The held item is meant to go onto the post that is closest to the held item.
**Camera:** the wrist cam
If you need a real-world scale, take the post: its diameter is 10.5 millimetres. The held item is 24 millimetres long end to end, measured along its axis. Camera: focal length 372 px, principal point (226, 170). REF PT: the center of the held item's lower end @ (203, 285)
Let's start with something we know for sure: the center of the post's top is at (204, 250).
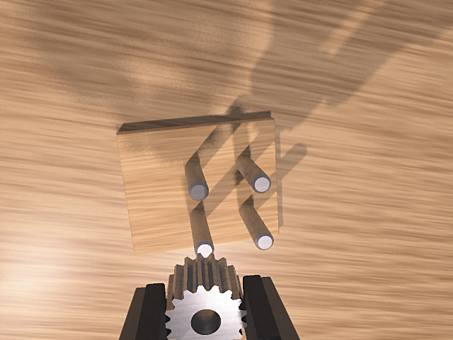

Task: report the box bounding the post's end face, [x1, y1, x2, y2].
[197, 244, 211, 257]

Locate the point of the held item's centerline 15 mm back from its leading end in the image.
(205, 307)

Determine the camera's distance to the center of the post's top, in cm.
20.1 cm

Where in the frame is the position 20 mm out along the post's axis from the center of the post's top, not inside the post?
(208, 270)

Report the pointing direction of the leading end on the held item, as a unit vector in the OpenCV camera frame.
[-0.09, -0.27, 0.96]

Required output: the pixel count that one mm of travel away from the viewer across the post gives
1.7

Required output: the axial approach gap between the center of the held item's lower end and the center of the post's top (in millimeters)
38

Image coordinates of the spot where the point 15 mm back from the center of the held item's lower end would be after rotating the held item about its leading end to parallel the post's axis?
(207, 306)

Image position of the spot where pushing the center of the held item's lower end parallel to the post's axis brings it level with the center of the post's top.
(197, 245)

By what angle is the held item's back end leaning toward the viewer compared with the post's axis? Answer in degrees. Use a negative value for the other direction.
0

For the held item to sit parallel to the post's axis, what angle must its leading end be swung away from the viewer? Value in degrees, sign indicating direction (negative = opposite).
0

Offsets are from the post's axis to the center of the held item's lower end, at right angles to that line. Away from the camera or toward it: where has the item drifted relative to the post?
Toward it

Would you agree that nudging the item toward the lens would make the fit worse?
Yes
